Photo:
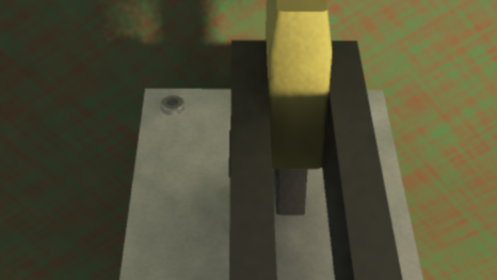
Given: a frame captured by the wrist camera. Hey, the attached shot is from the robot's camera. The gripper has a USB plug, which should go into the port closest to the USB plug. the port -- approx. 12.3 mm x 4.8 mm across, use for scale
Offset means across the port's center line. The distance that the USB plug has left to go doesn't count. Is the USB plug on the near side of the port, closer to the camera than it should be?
Yes
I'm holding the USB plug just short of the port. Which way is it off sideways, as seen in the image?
Right.
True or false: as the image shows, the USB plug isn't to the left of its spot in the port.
True
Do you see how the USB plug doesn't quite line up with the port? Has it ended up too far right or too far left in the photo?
It's ended up too far right.
